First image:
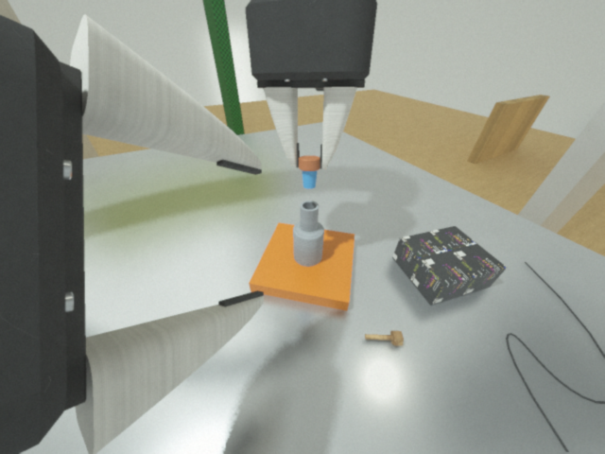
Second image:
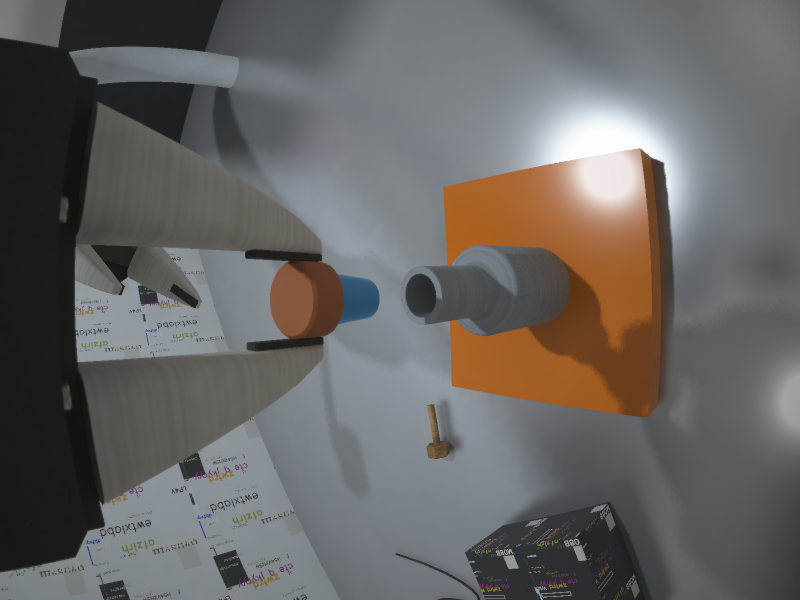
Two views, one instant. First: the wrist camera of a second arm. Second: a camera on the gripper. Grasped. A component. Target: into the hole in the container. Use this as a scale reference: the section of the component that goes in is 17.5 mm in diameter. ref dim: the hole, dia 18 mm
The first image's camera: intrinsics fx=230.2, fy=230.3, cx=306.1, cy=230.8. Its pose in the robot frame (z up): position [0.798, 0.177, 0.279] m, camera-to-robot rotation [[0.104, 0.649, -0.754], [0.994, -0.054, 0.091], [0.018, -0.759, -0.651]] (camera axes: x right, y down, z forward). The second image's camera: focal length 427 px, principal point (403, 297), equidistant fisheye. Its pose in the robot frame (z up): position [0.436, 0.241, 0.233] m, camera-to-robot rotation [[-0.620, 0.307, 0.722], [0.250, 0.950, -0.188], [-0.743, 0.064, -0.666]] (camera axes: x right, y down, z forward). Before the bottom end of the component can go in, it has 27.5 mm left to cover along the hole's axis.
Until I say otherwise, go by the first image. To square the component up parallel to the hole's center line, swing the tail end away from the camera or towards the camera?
towards
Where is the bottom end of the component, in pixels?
(309, 186)
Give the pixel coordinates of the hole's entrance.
(309, 205)
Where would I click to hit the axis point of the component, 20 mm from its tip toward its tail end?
(309, 169)
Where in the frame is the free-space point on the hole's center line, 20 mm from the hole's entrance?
(309, 191)
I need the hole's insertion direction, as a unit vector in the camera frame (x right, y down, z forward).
[-0.02, 0.76, 0.65]
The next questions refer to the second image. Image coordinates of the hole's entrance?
(420, 295)
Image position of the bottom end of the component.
(364, 298)
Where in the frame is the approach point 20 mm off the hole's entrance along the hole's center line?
(382, 299)
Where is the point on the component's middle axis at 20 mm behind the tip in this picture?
(323, 299)
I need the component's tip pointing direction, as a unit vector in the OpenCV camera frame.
[0.61, -0.01, 0.79]
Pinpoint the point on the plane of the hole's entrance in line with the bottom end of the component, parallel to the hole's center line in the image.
(418, 294)
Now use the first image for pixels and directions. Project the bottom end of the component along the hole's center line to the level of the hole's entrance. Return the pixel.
(308, 205)
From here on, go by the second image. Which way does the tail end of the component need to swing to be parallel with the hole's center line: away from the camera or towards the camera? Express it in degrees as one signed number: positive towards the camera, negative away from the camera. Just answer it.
-10
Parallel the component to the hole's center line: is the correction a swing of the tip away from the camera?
no
